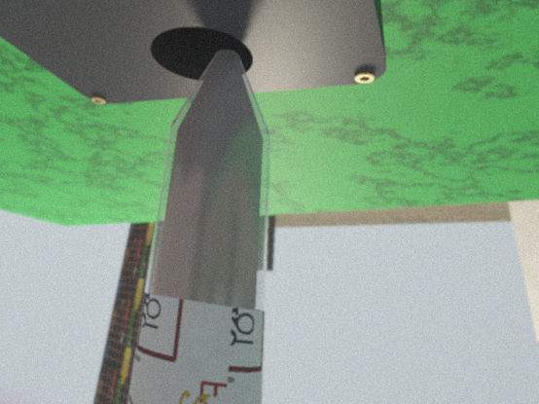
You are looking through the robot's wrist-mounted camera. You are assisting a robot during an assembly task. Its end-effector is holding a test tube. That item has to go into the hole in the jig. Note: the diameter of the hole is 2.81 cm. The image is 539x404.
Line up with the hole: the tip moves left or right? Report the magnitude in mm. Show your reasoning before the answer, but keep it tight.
Tip at (227, 55), hole at (200, 56)
Gap along the axis ≈ 0.3 mm
Pushed straight in, it lands at (227, 54)
Its miss has a component of 25.7 px right
Scale that way ≈ 3.73 px/mm
Offset = 25.7 / 3.73 = 6.9 mm
Answer: 6.9 mm left
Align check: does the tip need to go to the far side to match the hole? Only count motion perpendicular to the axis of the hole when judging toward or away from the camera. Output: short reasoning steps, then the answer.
Tip at (227, 55), hole at (200, 56)
Gap along the axis ≈ 0.3 mm
Pushed straight in, it lands at (227, 54)
Its miss has a component of 5.8 px to the near side
Scale that way ≈ 1.92 px/mm
Offset = 5.8 / 1.92 = 3.0 mm
Answer: Yes
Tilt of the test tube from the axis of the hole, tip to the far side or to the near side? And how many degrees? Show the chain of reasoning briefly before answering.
If it were straight, the test tube would be seen about 59° from end-on
It's seen about 60° from end-on
Its back end leans 60 - 59 = 1° to the far side, so its tip points to the near side
Answer: 1 degree to the near side
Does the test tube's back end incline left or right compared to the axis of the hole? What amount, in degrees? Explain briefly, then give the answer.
Tip at (227, 55)
50 mm back along its center line: (207, 260)
If it were straight, that would be at (201, 259)
The difference has a component of 6.3 px right
At about 4.82 px/mm, that's 6.3 / 4.82 = 1.3 mm
Its back end leans asin(1.3 / 50) = 1° that way, so its tip points left
Answer: 1 degree right
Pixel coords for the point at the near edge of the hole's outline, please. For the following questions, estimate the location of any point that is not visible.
(203, 27)
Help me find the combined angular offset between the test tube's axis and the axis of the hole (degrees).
2
